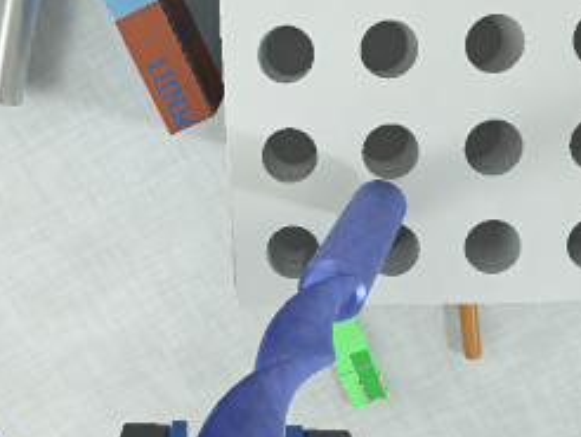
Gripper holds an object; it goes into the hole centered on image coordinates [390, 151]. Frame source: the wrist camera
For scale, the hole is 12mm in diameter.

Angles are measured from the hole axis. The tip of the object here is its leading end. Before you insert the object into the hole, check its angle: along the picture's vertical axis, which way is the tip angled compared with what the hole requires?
Up

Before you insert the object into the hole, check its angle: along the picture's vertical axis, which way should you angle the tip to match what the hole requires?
Down

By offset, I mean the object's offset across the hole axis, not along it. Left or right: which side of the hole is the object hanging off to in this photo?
left

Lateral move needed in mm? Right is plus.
2 mm

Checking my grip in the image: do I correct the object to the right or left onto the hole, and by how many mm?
Right, 2 mm

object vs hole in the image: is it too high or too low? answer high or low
low

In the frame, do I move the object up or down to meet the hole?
up

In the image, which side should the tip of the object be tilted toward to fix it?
Left
